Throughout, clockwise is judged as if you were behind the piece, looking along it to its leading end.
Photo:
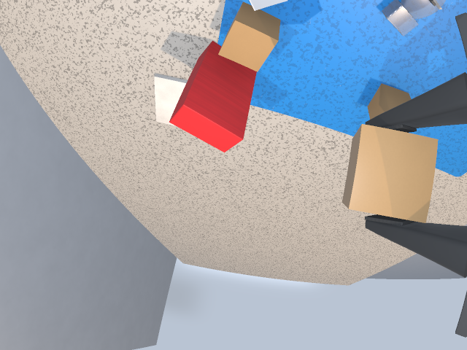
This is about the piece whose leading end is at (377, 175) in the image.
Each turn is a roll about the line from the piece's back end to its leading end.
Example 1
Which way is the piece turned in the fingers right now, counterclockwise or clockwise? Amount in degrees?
clockwise, 10 deg
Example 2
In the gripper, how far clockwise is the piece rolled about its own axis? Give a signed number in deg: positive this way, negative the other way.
10
